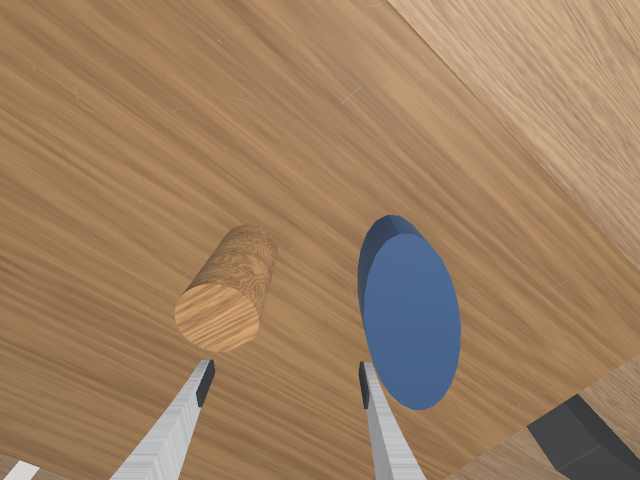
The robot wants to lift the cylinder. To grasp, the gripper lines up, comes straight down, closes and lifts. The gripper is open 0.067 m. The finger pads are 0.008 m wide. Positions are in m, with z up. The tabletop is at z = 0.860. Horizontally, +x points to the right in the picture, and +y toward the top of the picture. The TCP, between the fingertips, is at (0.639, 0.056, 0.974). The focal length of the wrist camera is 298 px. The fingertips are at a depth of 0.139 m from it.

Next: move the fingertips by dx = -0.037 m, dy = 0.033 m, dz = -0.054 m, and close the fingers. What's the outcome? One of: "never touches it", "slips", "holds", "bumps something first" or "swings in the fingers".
slips

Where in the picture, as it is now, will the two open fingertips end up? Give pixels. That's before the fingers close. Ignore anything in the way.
(171, 251) and (286, 254)

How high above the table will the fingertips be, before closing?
0.060 m
